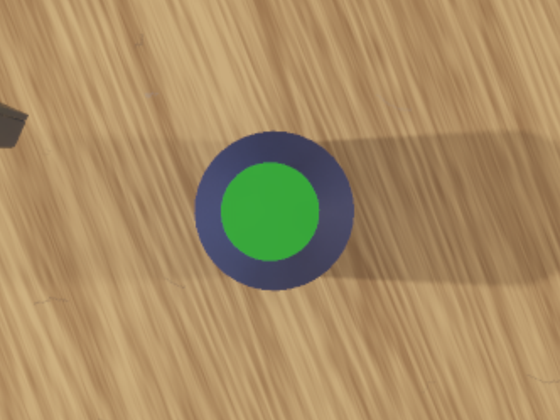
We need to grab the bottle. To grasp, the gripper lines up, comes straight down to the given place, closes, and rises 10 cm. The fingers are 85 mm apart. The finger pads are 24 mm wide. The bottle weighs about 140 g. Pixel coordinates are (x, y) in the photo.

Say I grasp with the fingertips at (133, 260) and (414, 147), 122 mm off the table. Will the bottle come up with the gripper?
No.
